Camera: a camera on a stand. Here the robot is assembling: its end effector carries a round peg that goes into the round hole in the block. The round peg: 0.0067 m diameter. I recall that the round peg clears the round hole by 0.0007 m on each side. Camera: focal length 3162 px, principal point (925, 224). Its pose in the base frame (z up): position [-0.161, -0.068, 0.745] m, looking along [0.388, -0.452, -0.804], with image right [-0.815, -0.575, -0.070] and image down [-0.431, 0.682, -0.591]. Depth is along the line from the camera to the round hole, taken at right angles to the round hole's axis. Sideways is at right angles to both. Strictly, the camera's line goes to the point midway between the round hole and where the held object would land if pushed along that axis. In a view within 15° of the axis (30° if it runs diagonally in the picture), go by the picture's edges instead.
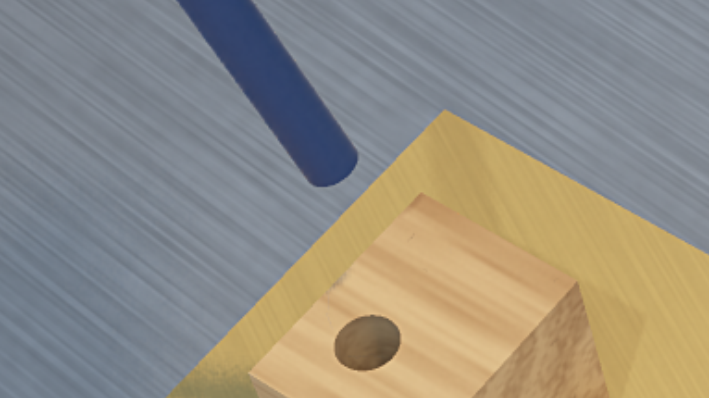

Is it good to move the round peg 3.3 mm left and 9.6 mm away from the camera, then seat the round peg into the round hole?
No. That move goes the wrong way. Tilt the round peg's rear end 11° right and 8° towards the camera, pivoting on its tip. Shift the round peg 3.3 mm left and 9.6 mm towards the camera. Then slide it straight in.

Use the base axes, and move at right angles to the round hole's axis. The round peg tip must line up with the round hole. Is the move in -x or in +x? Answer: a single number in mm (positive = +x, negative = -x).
-6.3

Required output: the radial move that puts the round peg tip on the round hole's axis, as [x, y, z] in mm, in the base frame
[-6.3, 7.9, 0.0]

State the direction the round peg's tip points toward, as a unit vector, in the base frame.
[-0.22, -0.10, -0.97]
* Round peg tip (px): (331, 164)
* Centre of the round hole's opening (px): (367, 342)
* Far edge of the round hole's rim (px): (358, 317)
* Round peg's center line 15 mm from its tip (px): (272, 81)
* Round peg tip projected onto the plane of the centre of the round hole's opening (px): (371, 273)
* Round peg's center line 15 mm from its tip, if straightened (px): (301, 82)
